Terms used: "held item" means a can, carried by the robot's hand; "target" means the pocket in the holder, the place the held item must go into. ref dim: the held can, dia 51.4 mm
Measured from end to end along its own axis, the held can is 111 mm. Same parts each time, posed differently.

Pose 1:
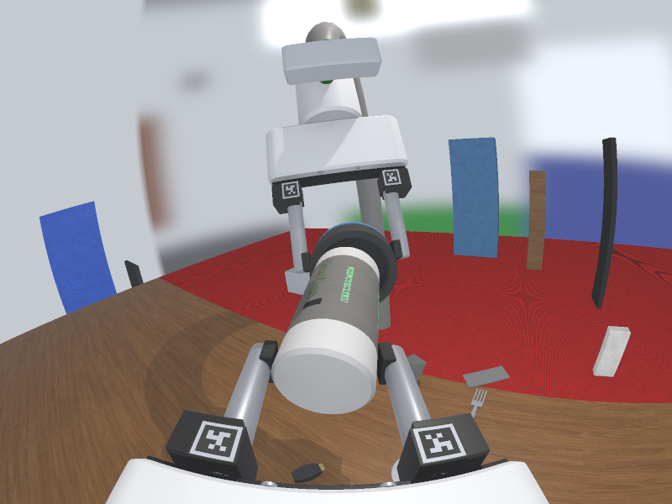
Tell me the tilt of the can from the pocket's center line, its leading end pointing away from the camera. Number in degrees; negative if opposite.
-6
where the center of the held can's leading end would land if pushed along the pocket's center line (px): (347, 273)
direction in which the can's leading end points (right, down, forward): [0.13, -0.41, 0.90]

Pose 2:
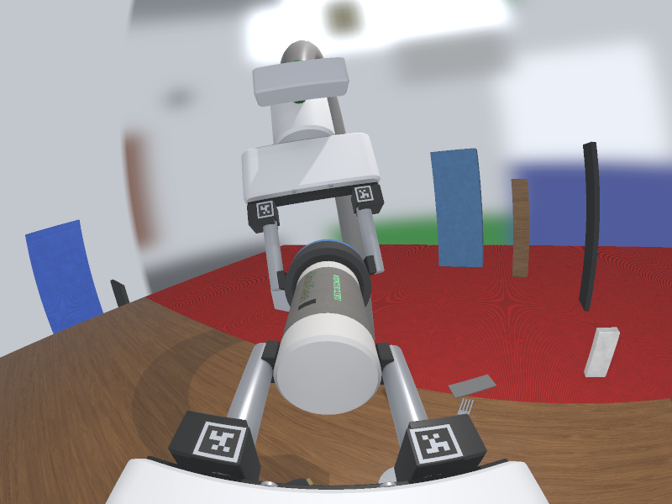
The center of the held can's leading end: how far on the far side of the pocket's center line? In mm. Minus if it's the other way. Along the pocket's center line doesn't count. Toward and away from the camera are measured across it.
0.0
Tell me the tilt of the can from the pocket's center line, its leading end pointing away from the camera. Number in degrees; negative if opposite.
0
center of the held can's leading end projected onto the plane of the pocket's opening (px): (327, 289)
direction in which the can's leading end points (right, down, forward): [-0.04, -0.26, 0.96]

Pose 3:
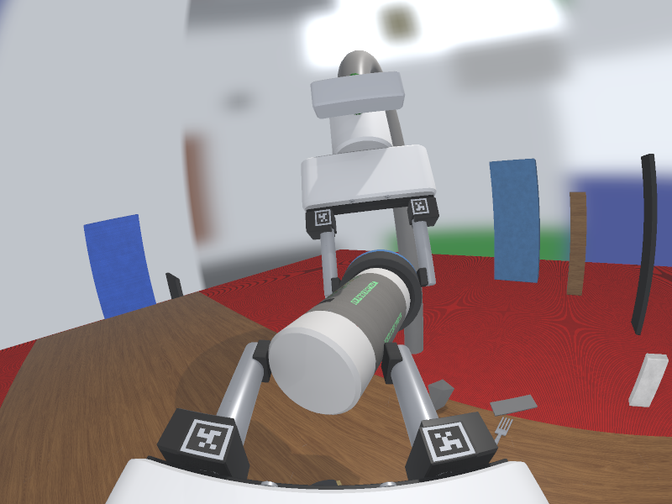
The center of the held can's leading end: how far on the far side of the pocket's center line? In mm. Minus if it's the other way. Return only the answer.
-5.1
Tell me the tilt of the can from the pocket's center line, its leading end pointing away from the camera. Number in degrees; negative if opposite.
1
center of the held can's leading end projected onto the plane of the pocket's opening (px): (379, 293)
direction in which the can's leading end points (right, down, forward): [0.42, -0.20, 0.89]

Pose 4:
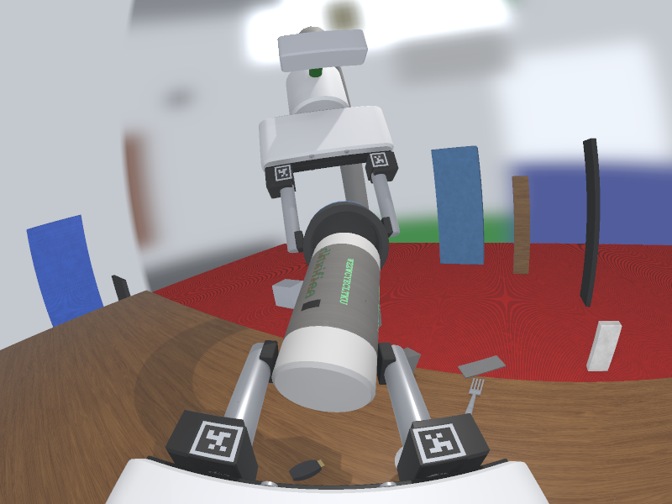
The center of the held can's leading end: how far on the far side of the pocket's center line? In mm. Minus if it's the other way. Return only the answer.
4.9
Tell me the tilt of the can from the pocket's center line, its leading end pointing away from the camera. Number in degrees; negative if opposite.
-17
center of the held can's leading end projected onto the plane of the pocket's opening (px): (345, 253)
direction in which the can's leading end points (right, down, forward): [0.12, -0.56, 0.82]

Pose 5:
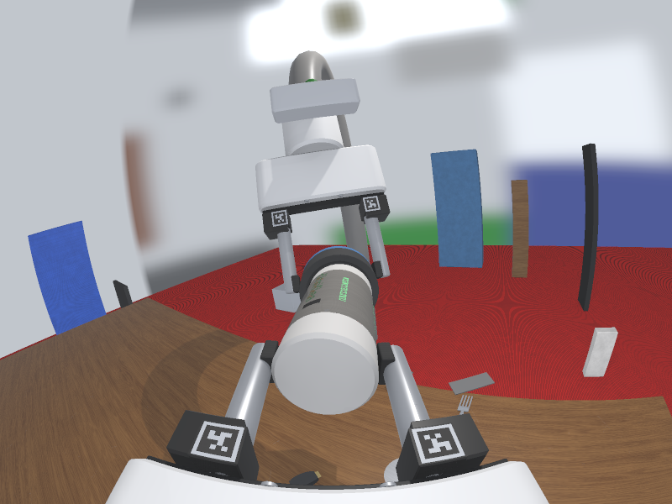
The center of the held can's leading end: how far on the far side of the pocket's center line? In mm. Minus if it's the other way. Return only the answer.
-8.1
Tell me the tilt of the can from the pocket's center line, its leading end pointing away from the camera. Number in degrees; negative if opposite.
2
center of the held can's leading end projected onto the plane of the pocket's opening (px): (339, 284)
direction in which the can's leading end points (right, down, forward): [0.07, -0.23, 0.97]
